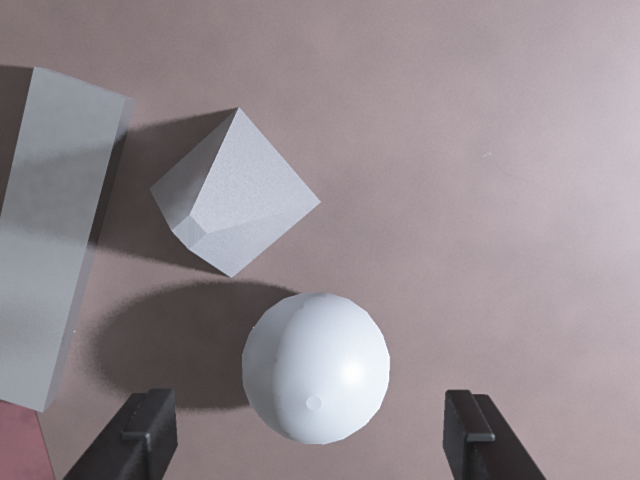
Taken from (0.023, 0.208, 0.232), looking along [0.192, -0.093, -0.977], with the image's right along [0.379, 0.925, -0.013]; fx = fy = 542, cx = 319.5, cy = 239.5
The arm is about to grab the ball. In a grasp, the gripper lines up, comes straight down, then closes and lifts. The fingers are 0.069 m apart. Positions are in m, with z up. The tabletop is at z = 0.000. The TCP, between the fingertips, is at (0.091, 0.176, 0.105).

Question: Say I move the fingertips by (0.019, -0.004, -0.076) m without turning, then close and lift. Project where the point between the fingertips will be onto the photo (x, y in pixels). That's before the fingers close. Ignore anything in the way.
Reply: (323, 359)

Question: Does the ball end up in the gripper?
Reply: Yes.

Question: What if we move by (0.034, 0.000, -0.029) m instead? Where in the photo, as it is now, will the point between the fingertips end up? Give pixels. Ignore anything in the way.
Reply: (352, 457)
